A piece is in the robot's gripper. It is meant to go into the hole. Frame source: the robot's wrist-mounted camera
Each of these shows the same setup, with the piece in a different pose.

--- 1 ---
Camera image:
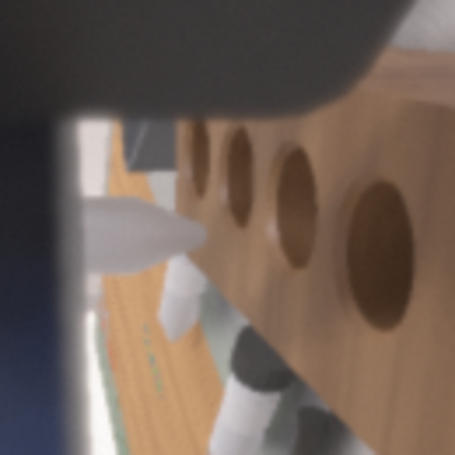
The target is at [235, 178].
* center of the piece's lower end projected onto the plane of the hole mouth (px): [227, 234]

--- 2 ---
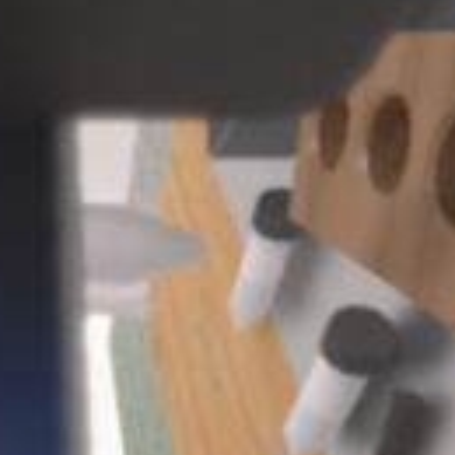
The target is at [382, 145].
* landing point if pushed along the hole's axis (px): [379, 250]

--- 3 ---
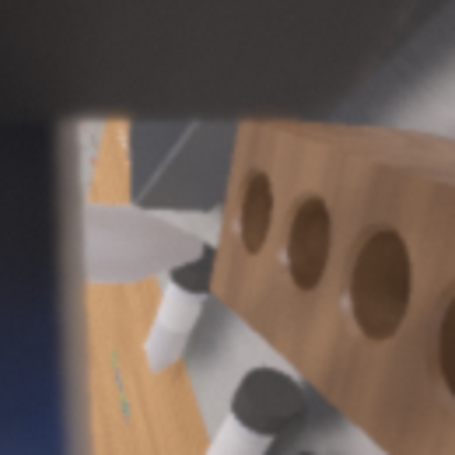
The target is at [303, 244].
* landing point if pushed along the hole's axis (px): [302, 254]

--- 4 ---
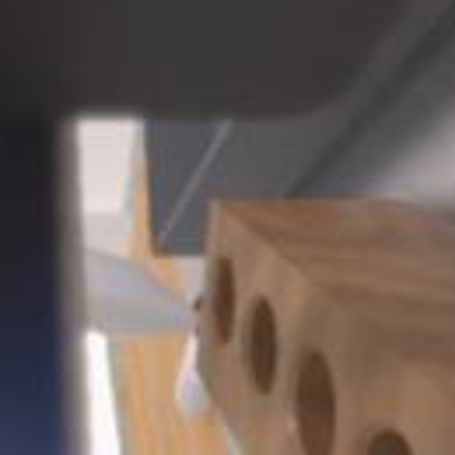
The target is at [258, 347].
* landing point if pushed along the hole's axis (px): [266, 324]

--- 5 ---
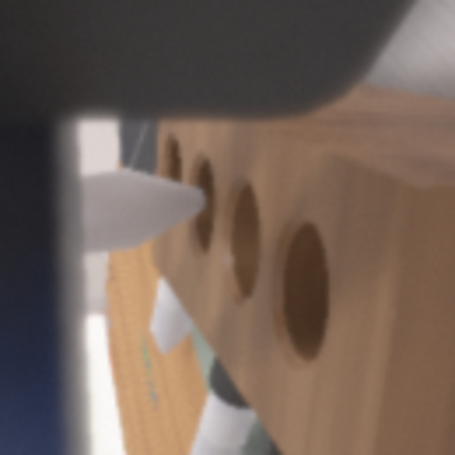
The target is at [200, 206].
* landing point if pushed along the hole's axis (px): [203, 199]

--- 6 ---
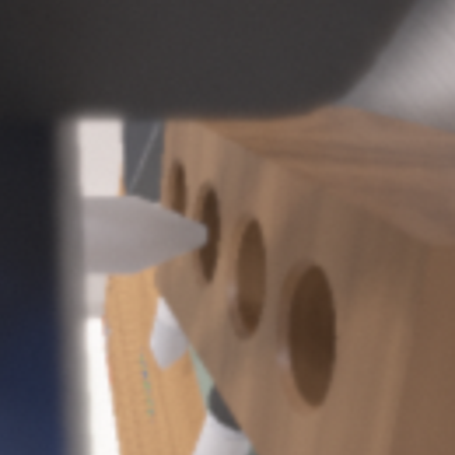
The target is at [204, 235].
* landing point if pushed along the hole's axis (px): [204, 235]

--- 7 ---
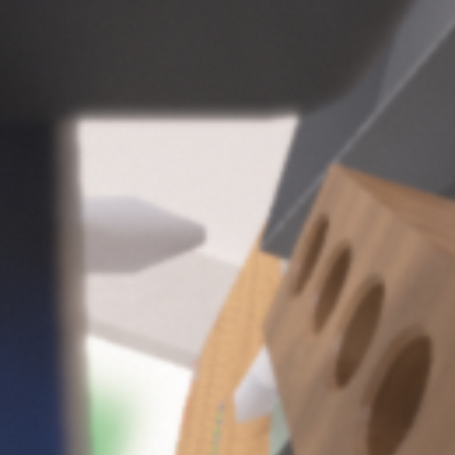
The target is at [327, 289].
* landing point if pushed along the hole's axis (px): [338, 278]

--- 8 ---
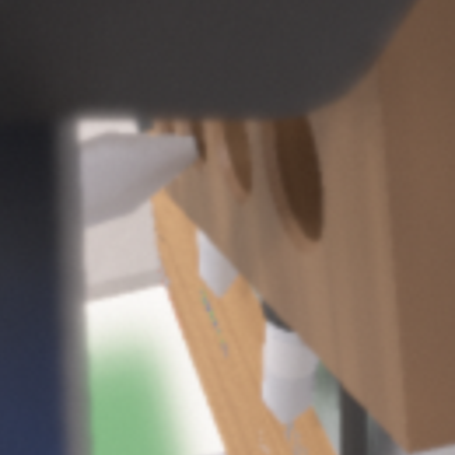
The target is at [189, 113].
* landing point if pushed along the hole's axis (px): [199, 146]
